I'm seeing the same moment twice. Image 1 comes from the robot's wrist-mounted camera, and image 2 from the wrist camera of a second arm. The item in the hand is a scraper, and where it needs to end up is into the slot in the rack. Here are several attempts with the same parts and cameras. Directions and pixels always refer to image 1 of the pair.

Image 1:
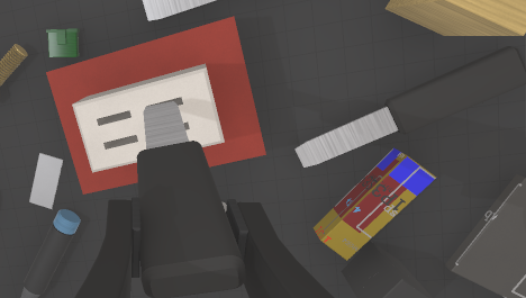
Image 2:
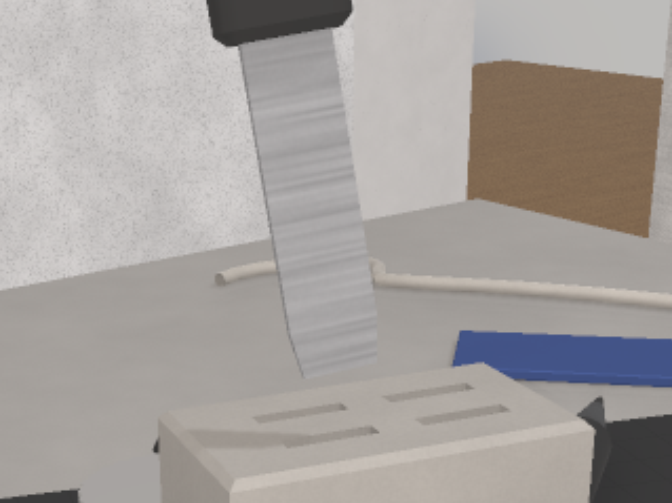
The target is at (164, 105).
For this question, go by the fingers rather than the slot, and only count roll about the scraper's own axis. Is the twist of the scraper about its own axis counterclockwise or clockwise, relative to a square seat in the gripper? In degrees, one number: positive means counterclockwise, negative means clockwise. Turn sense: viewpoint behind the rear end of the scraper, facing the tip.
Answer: 12.5
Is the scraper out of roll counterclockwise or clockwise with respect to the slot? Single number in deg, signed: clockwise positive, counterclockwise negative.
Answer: 4.6
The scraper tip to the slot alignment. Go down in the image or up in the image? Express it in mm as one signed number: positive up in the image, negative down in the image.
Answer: -2.1
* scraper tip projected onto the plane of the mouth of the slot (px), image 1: (161, 101)

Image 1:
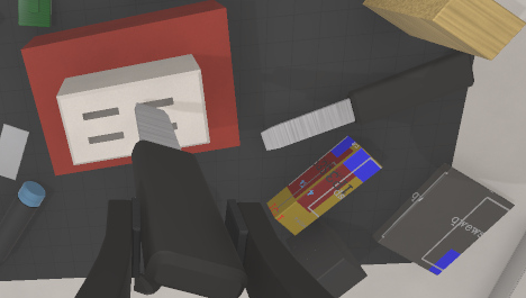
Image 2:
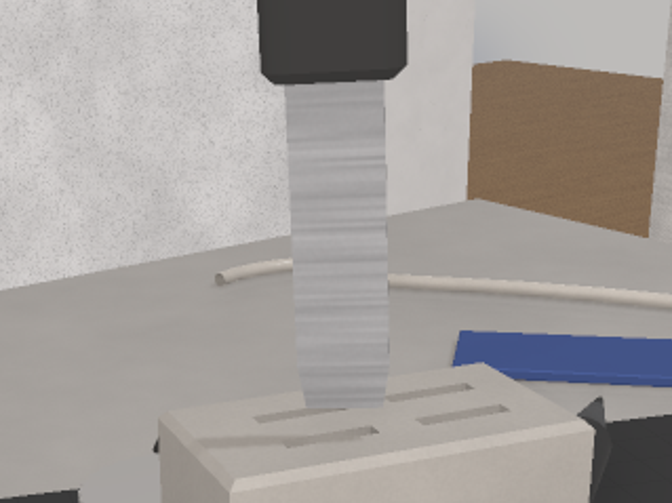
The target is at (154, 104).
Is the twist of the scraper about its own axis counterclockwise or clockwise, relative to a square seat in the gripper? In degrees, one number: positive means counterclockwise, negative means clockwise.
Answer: -17.1
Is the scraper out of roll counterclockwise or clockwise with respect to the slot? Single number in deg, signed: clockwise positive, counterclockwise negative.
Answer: 28.3
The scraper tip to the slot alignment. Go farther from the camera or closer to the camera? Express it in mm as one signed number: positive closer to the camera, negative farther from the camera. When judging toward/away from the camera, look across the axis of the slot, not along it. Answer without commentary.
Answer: -0.9
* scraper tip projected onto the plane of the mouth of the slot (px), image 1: (149, 103)

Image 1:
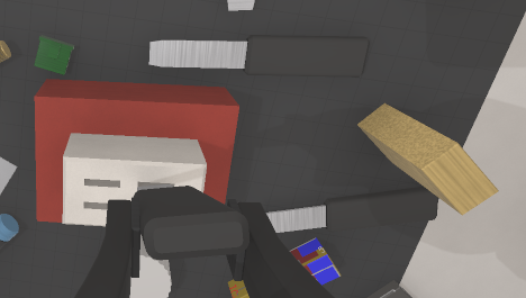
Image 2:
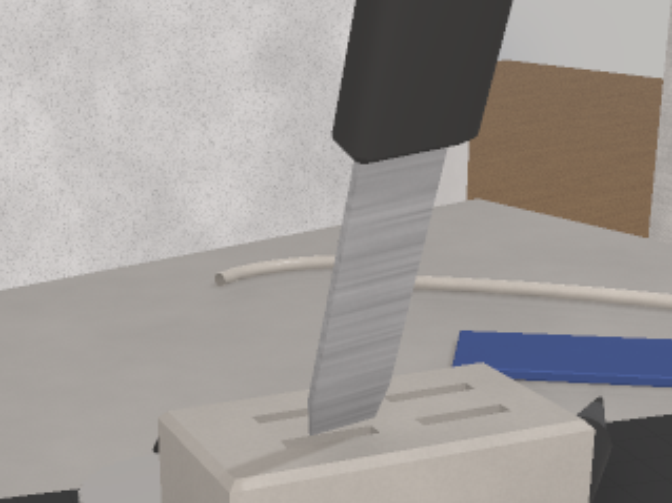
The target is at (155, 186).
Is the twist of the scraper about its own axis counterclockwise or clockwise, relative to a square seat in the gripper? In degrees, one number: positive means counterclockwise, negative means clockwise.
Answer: 5.9
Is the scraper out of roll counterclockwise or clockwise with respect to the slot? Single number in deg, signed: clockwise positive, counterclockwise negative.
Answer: -8.2
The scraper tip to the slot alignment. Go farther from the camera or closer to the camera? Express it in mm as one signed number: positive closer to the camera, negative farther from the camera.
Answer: -1.3
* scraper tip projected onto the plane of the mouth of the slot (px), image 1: (152, 184)

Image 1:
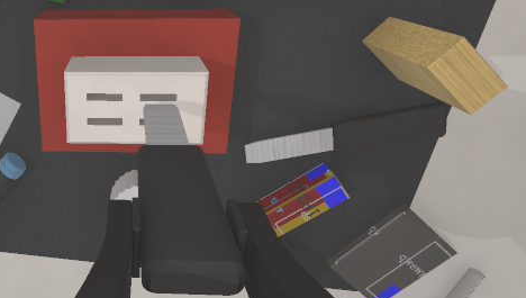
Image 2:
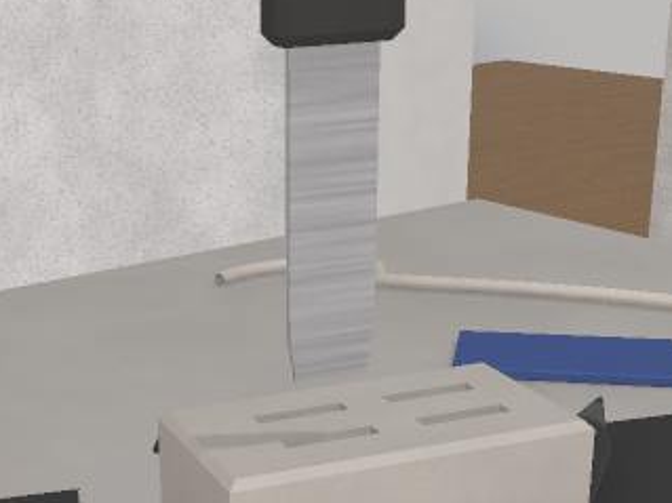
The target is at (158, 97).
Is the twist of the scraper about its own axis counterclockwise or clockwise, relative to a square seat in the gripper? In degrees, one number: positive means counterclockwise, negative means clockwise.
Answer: 0.0
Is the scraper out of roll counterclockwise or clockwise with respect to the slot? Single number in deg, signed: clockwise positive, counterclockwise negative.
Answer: 0.0
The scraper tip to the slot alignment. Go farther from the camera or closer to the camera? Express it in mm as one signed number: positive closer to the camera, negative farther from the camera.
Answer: 0.0
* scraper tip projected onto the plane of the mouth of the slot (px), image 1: (158, 97)

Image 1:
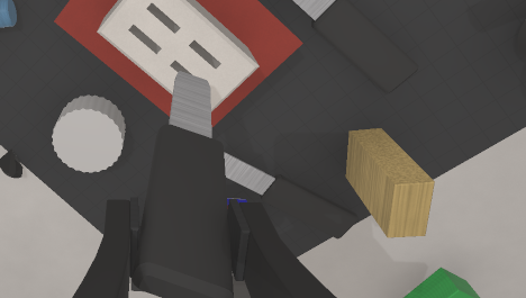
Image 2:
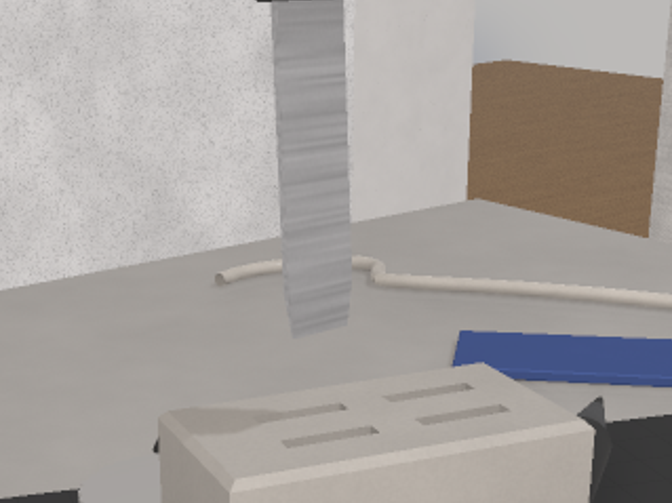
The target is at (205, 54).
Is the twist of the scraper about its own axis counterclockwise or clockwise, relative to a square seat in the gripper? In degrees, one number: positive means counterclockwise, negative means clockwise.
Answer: -16.8
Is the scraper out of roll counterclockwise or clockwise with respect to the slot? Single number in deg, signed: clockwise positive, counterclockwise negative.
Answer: -22.5
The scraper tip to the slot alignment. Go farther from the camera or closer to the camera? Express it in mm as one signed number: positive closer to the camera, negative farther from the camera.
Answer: 3.0
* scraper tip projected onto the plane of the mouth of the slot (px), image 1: (190, 64)
